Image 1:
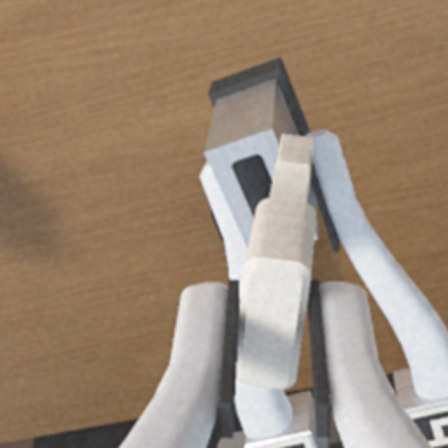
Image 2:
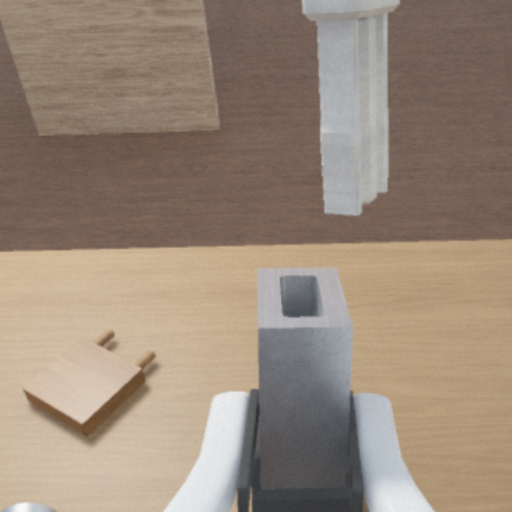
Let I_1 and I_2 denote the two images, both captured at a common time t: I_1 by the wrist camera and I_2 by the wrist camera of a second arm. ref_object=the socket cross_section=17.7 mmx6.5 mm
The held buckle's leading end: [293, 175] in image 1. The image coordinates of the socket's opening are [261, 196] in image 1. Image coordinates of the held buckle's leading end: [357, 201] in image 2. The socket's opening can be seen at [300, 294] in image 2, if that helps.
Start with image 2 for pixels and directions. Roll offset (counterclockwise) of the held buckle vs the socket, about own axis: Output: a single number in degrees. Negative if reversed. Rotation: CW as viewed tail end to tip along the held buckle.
-27
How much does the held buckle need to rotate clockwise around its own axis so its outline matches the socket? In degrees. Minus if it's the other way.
-27
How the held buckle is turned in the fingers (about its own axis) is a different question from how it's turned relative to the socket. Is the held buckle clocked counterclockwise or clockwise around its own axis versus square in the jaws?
Clockwise
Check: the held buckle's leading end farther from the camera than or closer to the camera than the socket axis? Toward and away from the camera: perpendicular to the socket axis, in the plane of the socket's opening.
Farther
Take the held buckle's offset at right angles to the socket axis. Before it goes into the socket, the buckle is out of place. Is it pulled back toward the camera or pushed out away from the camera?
Pushed out
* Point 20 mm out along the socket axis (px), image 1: [257, 247]
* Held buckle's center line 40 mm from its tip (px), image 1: [274, 304]
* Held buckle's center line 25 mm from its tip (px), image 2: [354, 37]
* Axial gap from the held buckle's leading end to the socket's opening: 13 mm
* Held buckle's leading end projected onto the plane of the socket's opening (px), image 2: [354, 276]
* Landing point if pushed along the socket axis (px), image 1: [294, 145]
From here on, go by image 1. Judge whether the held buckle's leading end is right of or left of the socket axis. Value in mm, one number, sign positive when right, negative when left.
6
